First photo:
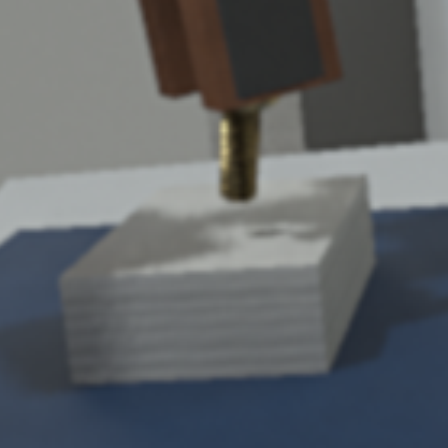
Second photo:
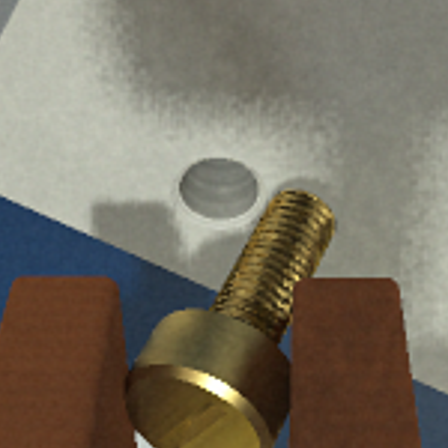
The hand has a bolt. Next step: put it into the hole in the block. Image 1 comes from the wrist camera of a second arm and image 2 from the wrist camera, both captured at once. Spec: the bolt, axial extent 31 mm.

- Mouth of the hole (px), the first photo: (270, 230)
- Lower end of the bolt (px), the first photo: (238, 194)
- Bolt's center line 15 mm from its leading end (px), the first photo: (241, 129)
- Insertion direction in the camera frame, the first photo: [0.08, 0.98, 0.20]
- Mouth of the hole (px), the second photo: (218, 195)
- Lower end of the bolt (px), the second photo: (302, 216)
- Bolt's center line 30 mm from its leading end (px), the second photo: (195, 420)
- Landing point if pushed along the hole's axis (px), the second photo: (301, 179)
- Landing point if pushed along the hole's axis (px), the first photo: (241, 224)
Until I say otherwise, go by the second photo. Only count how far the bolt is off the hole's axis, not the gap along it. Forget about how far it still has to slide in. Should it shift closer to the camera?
No
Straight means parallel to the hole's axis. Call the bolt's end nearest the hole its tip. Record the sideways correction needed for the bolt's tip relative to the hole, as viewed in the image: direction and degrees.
Left, 20°
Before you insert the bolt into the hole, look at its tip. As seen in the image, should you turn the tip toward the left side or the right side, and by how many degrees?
The left side, 20 degrees
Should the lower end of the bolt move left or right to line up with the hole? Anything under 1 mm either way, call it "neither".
Left
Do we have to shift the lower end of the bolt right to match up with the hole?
No
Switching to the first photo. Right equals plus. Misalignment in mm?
-6 mm
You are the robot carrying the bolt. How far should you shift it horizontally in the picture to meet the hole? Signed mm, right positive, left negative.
+6 mm
